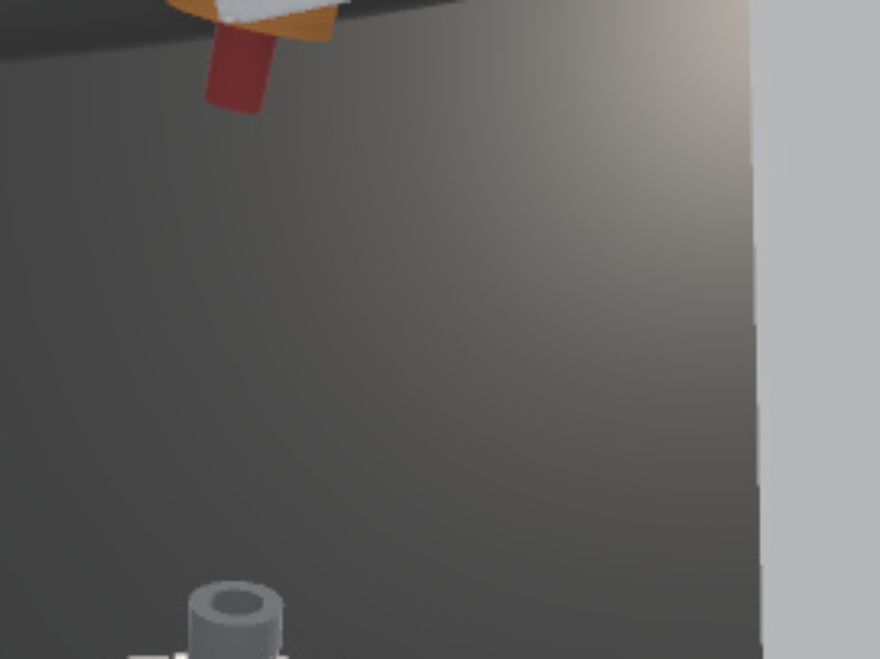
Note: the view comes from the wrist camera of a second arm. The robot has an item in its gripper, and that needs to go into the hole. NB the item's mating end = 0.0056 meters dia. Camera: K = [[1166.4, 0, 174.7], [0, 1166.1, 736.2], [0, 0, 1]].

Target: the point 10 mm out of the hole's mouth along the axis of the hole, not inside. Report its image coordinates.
(240, 521)

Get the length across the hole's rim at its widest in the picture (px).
55 px

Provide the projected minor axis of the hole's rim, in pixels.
26 px

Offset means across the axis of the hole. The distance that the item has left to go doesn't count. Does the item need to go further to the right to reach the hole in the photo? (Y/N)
Y

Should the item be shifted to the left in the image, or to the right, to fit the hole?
It should be shifted to the right.

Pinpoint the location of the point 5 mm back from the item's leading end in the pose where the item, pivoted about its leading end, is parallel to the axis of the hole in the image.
(234, 41)

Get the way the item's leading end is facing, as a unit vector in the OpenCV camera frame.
[-0.19, 0.78, 0.60]

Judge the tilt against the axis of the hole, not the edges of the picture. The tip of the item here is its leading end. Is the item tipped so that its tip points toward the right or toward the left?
Its tip points toward the left.

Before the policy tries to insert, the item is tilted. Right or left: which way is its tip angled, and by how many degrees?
Left, 10.0 degrees

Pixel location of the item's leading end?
(232, 105)

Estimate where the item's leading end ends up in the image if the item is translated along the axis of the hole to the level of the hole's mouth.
(212, 595)

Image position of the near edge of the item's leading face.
(231, 110)

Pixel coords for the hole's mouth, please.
(236, 602)

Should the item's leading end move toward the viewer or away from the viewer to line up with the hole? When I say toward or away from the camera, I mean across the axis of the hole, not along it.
toward

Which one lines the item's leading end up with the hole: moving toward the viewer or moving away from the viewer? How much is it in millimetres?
toward, 2 mm

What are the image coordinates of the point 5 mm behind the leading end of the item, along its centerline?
(244, 43)
